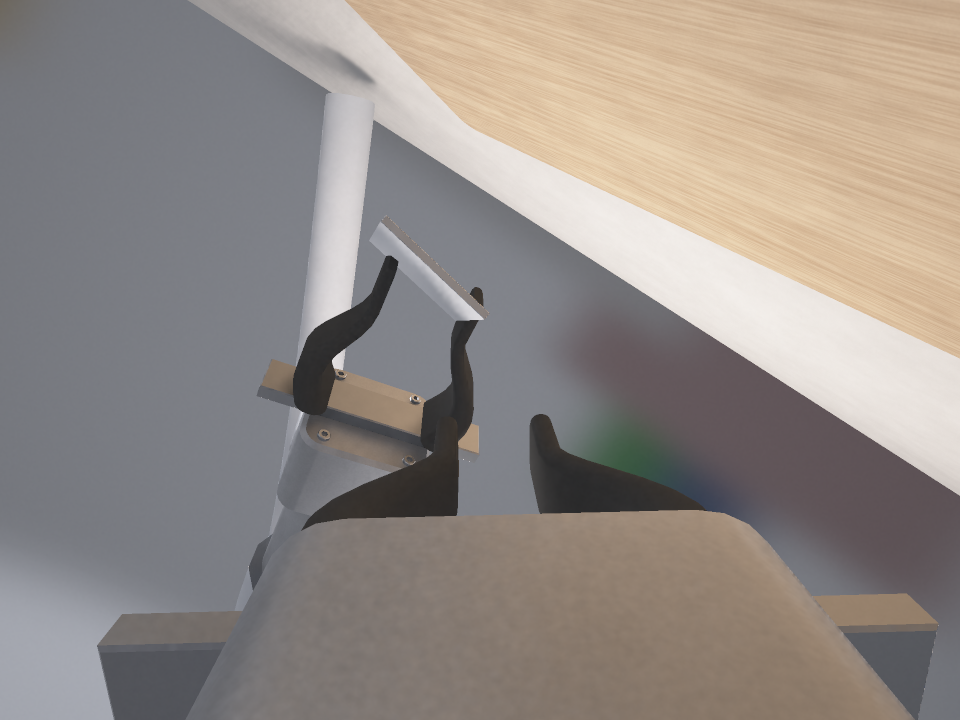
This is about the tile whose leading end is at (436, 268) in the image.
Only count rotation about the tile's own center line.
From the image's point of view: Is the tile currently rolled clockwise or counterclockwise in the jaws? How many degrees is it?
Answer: Clockwise, 23°

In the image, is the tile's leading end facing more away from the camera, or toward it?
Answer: Toward

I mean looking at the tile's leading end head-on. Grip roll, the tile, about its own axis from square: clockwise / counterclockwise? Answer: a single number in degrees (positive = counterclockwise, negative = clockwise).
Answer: -23

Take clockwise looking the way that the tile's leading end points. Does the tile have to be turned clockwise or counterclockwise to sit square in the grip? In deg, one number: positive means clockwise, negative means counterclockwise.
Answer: +23
